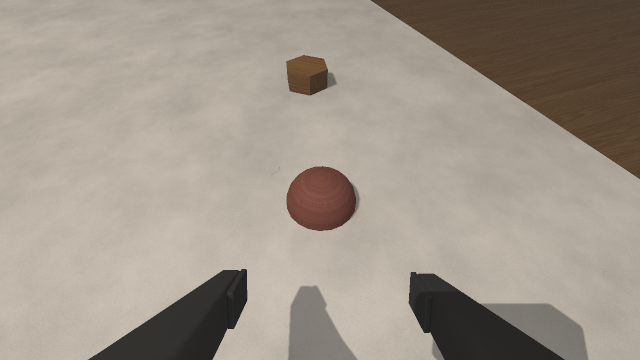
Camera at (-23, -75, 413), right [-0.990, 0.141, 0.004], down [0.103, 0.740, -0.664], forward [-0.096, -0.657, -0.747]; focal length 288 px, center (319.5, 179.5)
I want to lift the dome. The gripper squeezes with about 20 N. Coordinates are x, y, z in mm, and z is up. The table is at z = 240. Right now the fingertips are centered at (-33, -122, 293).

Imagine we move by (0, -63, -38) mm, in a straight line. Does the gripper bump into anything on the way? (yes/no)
no
